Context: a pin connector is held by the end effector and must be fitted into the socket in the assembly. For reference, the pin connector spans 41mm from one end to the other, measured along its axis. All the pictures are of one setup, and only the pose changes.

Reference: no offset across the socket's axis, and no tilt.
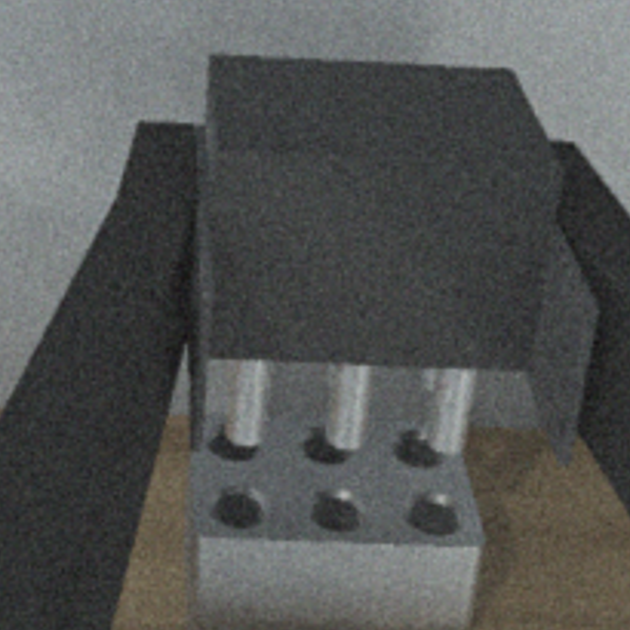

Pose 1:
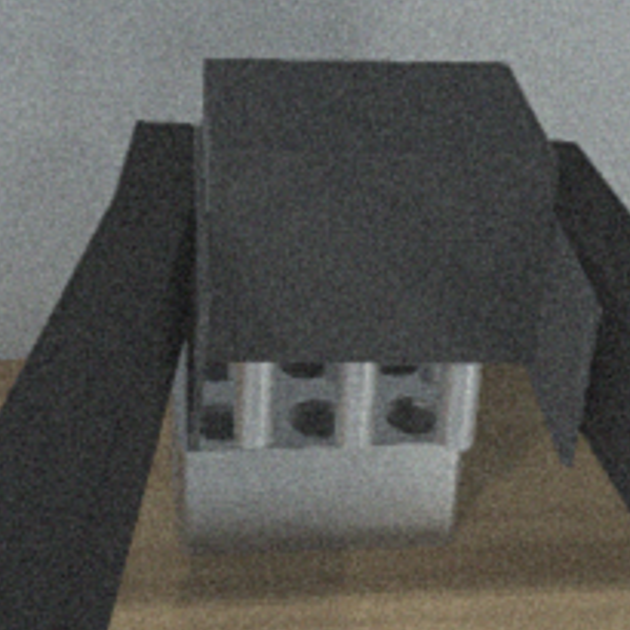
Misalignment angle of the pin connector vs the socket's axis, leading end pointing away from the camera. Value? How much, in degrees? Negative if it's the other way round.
0
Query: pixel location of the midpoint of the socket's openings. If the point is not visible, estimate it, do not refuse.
(311, 389)
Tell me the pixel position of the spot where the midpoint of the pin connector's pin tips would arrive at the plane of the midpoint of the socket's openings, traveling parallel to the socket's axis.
(347, 425)
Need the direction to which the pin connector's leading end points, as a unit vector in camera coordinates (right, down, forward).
[-0.02, 0.94, 0.35]
